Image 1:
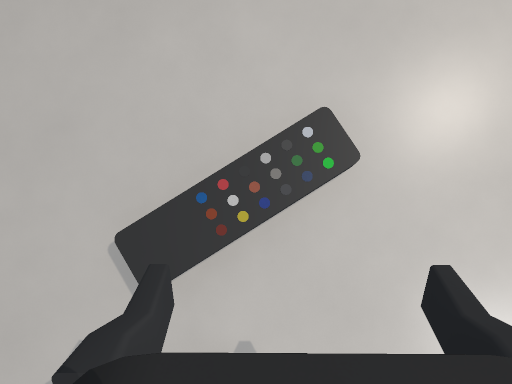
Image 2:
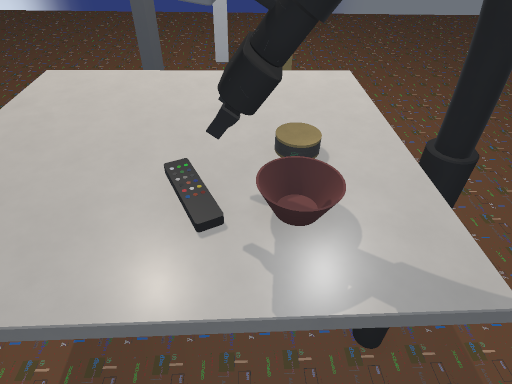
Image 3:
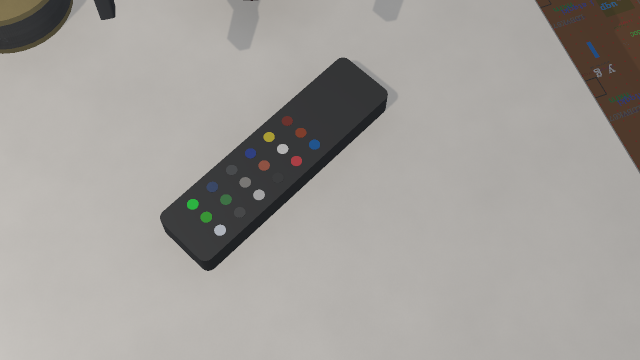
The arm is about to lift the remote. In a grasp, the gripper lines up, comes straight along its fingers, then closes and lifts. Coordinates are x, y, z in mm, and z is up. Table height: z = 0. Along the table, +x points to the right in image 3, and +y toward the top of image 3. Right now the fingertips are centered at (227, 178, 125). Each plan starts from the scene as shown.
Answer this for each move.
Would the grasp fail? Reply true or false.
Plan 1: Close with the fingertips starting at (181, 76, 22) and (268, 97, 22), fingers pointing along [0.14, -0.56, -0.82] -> true
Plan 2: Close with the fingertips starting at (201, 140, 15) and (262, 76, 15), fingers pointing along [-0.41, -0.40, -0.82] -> false
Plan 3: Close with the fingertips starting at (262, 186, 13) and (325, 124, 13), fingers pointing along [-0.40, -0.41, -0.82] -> false
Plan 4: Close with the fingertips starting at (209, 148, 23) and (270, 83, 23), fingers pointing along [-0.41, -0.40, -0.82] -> true
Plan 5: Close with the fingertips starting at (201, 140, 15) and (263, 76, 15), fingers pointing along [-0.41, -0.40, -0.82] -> false
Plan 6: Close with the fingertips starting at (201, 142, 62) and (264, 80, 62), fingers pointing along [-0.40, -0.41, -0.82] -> true
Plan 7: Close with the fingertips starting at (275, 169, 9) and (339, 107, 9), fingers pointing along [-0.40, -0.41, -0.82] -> true
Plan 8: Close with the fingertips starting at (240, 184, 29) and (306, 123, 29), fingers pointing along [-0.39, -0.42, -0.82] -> true
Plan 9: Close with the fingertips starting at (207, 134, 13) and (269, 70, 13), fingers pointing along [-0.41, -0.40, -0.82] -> false
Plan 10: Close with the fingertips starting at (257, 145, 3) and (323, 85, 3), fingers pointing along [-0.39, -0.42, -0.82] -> true
